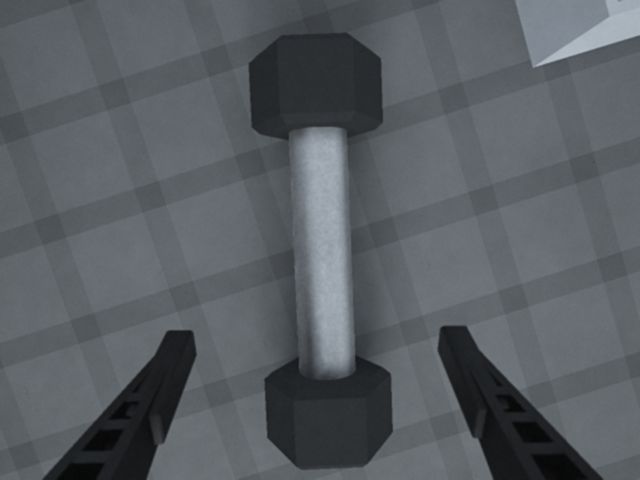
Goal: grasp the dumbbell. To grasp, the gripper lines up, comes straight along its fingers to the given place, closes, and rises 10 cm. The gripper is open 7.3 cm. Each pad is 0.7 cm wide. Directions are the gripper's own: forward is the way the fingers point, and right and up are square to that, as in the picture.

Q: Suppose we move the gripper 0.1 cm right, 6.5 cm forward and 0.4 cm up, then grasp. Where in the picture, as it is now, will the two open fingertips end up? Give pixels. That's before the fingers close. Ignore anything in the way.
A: [233, 242] and [403, 240]

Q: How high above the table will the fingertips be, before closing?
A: 1.9 cm

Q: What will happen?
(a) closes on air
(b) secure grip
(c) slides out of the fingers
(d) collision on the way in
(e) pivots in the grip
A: b

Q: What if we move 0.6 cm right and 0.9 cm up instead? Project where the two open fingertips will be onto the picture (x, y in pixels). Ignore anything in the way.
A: [212, 316] and [460, 312]

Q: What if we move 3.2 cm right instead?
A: [301, 341] and [543, 337]

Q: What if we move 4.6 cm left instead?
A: [41, 345] and [285, 341]

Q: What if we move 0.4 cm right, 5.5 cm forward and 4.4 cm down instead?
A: [245, 347] and [406, 345]

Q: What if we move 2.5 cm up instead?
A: [184, 269] and [446, 265]

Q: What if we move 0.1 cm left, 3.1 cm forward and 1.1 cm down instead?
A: [216, 315] and [411, 311]

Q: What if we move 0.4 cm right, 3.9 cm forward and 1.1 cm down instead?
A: [233, 305] and [419, 302]
